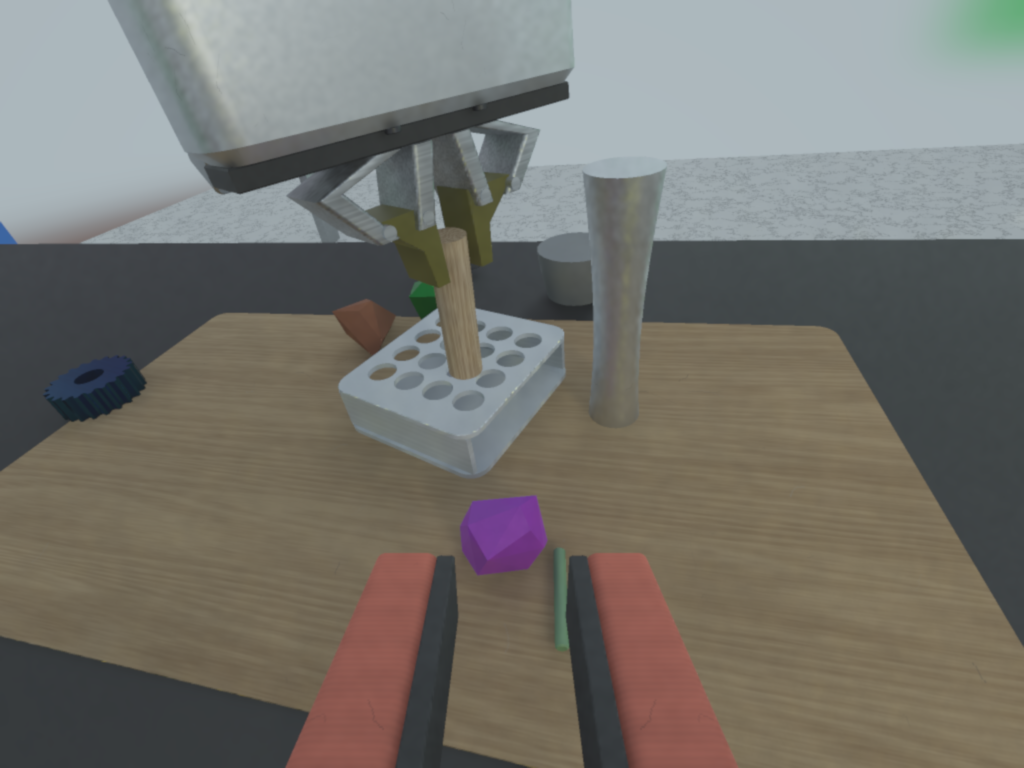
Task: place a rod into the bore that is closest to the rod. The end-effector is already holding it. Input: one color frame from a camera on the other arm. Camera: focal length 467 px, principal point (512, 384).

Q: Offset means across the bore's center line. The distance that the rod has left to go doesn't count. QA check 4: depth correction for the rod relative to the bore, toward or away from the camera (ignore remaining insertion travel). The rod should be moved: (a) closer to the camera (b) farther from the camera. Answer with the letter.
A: b
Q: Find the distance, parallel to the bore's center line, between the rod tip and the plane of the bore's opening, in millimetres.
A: 21 mm
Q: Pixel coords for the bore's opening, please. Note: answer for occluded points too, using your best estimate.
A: (468, 400)
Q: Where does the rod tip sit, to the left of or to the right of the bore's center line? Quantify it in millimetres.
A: 2 mm right
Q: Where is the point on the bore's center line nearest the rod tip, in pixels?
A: (461, 366)
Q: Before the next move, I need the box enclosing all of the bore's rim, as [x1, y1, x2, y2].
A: [452, 390, 484, 411]
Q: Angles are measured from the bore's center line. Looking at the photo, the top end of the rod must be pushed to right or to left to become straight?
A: left
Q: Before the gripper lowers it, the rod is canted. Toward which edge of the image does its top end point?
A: Right
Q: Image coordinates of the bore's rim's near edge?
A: (470, 410)
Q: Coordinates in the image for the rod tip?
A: (465, 369)
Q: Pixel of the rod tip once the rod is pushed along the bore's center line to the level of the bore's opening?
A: (472, 403)
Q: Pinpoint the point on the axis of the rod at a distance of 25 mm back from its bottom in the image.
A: (458, 322)
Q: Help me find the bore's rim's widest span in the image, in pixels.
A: 33
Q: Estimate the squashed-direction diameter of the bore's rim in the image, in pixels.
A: 20
